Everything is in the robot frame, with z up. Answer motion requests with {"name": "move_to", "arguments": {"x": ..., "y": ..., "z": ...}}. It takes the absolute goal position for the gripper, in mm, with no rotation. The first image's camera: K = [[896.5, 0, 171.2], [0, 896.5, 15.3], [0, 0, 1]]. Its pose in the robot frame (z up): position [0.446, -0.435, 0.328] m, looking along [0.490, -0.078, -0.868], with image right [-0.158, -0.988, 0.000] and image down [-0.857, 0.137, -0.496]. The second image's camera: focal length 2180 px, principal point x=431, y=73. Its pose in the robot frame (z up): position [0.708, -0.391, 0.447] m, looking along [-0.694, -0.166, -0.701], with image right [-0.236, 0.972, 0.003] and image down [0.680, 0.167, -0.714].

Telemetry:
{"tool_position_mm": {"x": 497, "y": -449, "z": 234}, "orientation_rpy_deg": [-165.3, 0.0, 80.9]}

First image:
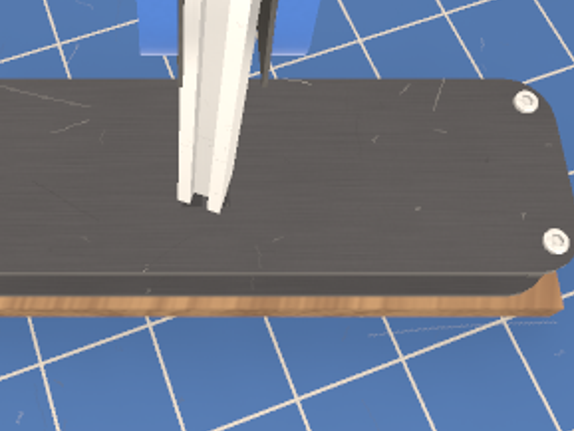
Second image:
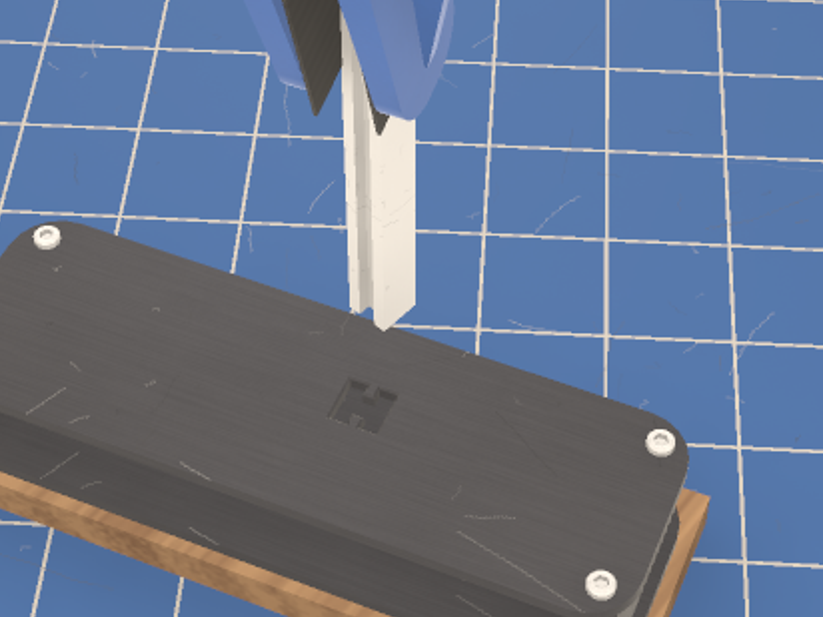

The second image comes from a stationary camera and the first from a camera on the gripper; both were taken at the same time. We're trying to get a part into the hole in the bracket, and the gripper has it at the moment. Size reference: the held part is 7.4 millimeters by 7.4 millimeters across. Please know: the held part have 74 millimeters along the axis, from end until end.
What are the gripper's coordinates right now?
{"x": 497, "y": -449, "z": 234}
